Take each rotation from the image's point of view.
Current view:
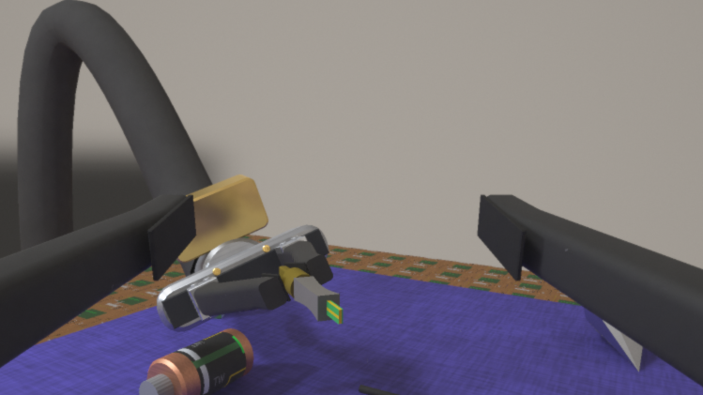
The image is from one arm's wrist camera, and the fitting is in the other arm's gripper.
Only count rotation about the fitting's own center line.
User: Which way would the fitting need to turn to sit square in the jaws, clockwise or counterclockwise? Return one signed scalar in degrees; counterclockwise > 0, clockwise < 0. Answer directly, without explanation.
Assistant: 20.9
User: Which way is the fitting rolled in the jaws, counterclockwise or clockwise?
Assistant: Clockwise
